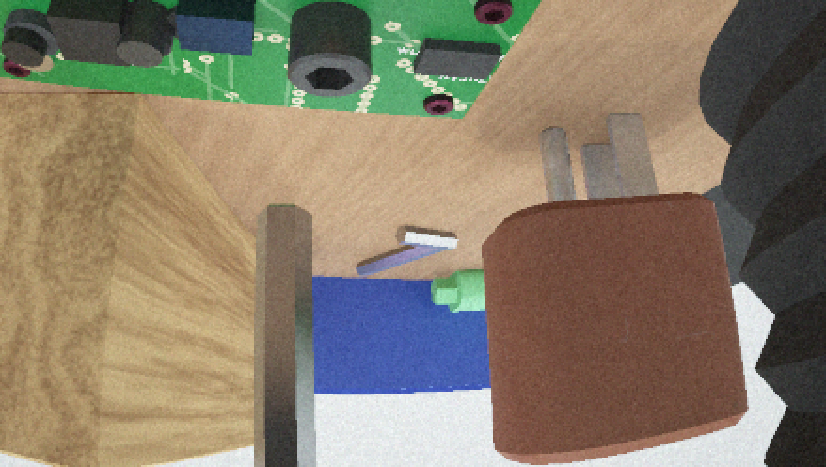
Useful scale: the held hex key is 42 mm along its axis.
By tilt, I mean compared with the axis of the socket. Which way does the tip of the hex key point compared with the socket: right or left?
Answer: Left
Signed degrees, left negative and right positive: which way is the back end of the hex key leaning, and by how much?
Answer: +1.5°
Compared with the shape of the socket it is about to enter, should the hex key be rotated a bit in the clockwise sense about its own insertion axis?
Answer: Yes
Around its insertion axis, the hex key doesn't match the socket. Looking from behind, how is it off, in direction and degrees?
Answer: Counter-clockwise by 10.2°
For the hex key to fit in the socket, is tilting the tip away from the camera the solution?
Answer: No
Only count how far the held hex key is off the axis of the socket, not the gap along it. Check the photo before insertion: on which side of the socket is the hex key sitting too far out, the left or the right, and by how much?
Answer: The left, 3.9 mm
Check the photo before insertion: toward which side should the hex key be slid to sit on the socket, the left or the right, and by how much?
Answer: The right, 3.9 mm
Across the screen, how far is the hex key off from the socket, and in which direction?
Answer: 3.9 mm to the left
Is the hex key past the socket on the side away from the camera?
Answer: No
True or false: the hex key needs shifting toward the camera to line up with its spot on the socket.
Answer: False
